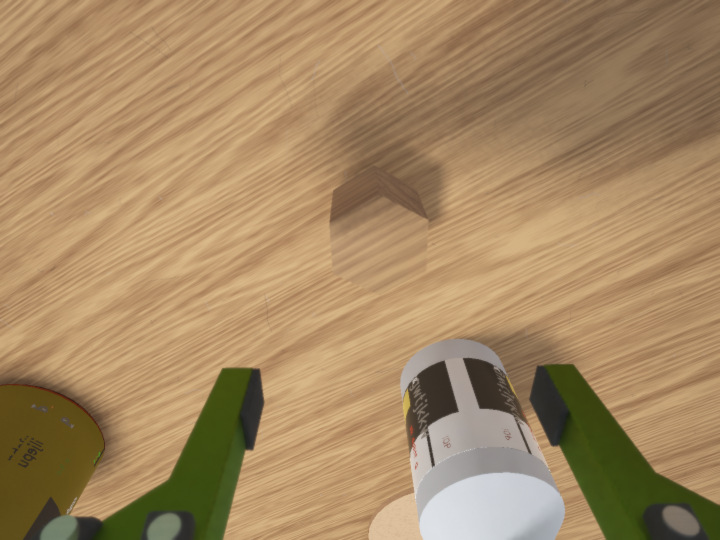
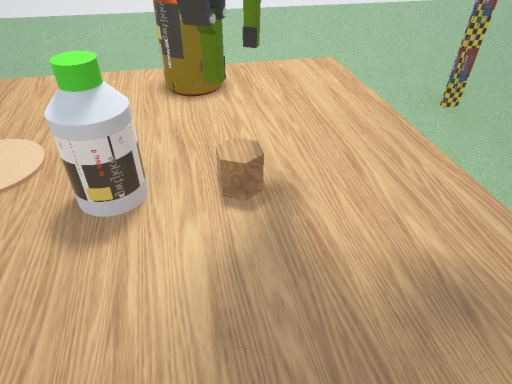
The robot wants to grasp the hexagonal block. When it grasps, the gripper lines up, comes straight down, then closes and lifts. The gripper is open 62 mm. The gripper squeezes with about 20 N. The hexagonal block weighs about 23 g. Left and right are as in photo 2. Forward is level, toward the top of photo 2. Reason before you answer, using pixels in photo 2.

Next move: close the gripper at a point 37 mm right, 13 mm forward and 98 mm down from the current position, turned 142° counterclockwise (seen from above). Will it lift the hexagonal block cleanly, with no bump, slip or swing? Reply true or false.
Open fingertips: (251, 181) and (307, 158)
Their height above the table: 9 mm
Way in: a finger hits the hexagonal block at (247, 150).
Answer: false
